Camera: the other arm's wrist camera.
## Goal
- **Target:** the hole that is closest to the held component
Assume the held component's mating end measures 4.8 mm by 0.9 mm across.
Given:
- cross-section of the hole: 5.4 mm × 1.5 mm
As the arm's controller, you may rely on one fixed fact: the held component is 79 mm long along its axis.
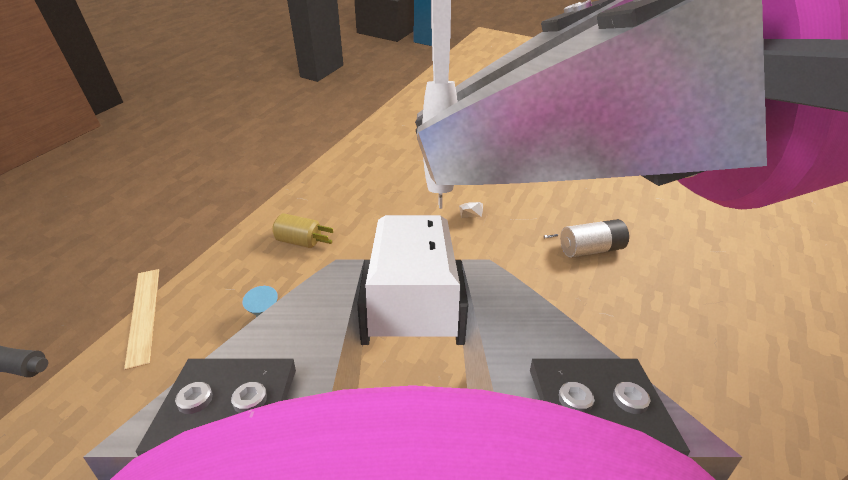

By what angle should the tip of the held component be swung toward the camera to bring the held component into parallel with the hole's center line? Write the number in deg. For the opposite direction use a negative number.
0

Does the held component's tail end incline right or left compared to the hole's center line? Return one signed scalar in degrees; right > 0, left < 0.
-1

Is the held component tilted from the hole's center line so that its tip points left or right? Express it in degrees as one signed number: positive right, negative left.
+1

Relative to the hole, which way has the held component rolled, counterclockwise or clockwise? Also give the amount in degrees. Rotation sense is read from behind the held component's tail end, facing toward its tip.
Hard to tell from this view: somewhere between 22 degrees clockwise and 6 degrees counterclockwise. A closer look or another angle would help.

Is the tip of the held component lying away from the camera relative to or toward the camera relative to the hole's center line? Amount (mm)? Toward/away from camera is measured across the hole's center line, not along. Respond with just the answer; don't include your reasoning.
3 mm away

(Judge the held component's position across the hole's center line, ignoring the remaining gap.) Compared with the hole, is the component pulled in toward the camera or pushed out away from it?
Pushed out

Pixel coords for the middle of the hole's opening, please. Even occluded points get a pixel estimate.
(430, 223)

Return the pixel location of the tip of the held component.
(440, 206)

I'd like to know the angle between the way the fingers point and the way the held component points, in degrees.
72

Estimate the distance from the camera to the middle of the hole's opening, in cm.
12.5 cm

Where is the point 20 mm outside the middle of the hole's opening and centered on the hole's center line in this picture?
(431, 152)

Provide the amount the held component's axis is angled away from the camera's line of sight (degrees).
70

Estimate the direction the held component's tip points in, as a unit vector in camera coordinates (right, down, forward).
[0.02, 0.91, 0.41]

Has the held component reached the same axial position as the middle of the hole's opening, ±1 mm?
no

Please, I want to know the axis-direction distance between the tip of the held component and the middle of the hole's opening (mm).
4

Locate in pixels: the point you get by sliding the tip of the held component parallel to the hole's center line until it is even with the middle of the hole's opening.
(440, 219)

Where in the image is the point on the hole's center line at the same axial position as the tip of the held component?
(430, 209)
